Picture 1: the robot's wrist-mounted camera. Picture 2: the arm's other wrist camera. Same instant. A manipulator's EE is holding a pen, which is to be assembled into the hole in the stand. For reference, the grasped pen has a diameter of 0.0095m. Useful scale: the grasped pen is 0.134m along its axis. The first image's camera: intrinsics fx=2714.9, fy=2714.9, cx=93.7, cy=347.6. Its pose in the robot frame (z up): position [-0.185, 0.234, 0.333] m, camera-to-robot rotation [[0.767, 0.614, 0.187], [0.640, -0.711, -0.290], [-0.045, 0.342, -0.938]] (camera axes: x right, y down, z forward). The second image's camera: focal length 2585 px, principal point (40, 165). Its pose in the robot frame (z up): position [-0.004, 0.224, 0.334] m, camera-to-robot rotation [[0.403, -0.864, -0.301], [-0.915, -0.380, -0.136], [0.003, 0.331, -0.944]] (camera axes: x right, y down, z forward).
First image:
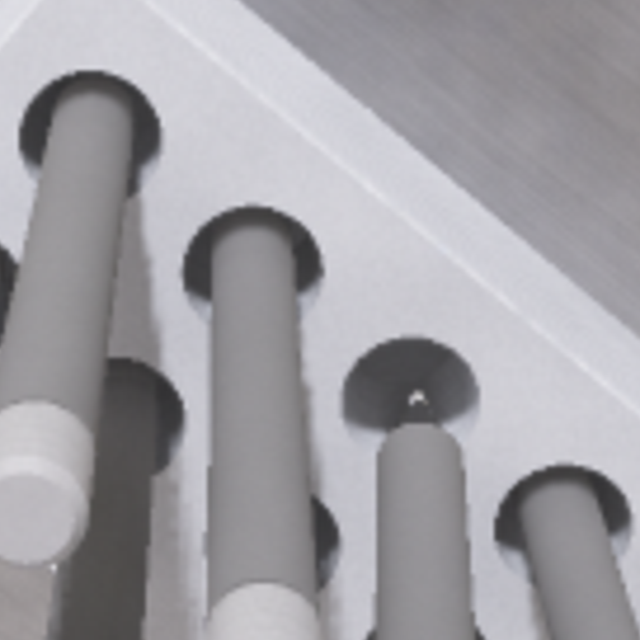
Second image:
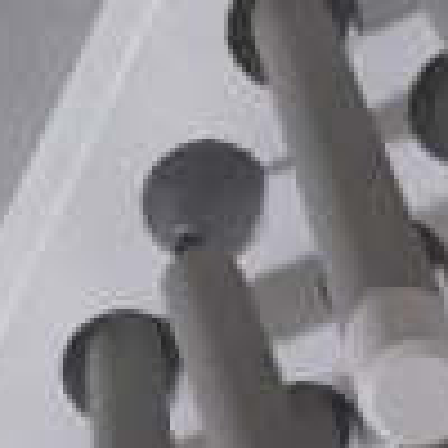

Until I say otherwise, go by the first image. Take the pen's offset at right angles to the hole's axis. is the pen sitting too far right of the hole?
yes
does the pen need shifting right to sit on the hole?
no
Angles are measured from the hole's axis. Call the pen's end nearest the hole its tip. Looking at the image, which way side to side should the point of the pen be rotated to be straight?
Left
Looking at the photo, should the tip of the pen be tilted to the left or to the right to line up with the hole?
To the left.
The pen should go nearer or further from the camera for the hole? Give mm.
Further, 3.3 mm.
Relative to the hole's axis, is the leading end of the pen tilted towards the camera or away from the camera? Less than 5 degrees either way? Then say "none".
none
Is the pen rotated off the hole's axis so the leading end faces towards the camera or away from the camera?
Towards
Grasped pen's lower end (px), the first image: (417, 395)
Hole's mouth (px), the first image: (410, 402)
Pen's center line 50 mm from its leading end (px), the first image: (424, 611)
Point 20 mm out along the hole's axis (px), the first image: (421, 468)
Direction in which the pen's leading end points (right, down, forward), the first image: [0.10, -0.40, 0.91]
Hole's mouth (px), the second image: (207, 202)
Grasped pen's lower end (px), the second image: (183, 227)
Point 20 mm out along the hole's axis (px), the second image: (219, 262)
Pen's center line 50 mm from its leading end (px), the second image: (247, 415)
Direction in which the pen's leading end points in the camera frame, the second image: [-0.08, -0.36, 0.93]
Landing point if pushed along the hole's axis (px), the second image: (179, 207)
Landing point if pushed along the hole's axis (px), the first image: (413, 374)
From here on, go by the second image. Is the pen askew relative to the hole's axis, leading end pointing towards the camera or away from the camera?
Towards
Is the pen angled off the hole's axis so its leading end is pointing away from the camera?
No
